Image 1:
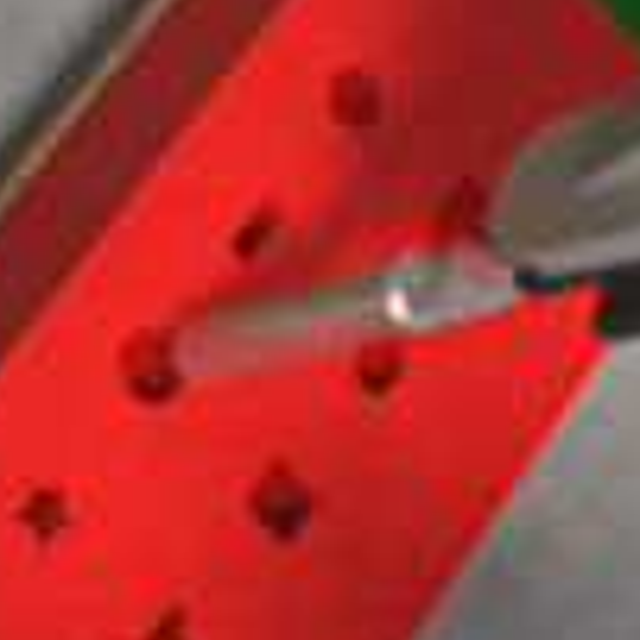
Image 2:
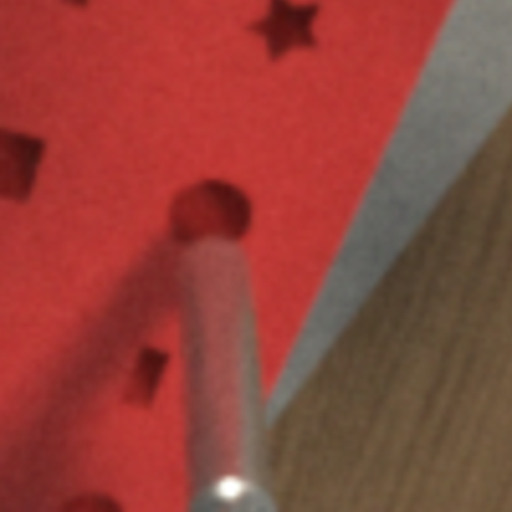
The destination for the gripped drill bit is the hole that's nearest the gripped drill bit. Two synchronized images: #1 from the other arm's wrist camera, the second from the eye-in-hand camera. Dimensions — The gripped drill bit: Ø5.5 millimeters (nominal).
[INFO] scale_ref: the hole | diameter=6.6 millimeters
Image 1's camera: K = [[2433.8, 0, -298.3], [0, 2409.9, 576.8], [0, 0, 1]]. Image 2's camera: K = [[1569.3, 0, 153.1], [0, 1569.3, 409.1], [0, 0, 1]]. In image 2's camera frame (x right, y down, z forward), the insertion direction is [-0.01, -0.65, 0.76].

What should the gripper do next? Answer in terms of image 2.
It's lined up and straight, so slide it straight in.
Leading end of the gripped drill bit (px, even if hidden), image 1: (196, 352)
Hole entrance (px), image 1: (153, 366)
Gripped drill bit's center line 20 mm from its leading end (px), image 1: (354, 308)
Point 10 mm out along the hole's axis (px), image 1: (224, 346)
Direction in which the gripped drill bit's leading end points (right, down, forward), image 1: [-0.41, 0.08, 0.91]
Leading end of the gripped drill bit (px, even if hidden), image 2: (213, 264)
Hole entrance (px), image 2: (210, 217)
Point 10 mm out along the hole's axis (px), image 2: (215, 293)
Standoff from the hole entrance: 6 mm
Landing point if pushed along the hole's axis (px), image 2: (209, 219)
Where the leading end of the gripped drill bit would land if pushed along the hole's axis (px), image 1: (154, 364)
